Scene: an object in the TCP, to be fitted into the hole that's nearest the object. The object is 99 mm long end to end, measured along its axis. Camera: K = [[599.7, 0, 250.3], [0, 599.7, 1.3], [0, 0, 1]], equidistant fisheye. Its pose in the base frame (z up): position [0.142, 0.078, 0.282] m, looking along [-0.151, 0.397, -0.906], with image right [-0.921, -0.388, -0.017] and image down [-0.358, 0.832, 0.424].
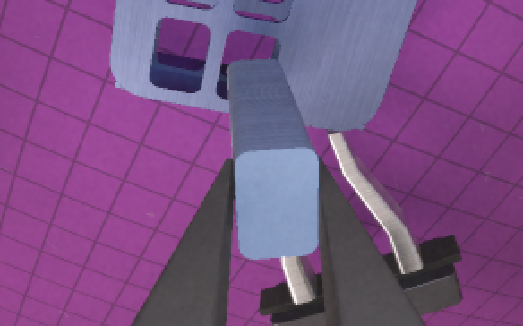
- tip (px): (255, 99)
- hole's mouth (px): (247, 69)
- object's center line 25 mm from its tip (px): (259, 119)
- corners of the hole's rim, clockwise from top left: (228, 28), (283, 38), (265, 106), (214, 97)
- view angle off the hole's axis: 32°
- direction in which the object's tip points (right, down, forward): [-0.06, -0.17, 0.98]
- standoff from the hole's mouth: 17.3 mm
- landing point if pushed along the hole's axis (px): (256, 79)
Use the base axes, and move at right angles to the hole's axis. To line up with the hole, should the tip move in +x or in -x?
+x
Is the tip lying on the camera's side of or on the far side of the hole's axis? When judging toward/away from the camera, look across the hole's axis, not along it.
far side
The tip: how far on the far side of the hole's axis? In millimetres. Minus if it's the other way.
5.8
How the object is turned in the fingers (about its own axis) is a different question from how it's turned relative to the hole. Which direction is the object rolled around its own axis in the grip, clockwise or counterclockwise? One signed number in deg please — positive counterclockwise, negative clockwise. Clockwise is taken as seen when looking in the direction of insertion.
1
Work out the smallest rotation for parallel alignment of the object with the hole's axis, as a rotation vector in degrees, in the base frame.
[-16, -2, 0]
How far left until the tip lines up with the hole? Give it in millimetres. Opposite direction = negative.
4.2
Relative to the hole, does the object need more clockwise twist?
Yes.
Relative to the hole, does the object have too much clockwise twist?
No.
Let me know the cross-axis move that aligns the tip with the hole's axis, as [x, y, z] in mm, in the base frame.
[6.1, -3.8, 0.0]
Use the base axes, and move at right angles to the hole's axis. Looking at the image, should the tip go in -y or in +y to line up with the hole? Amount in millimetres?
3.8 mm -y
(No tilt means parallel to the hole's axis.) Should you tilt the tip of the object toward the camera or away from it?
toward
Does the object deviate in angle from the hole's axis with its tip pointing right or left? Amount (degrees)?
4° left
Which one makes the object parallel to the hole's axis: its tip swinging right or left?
right
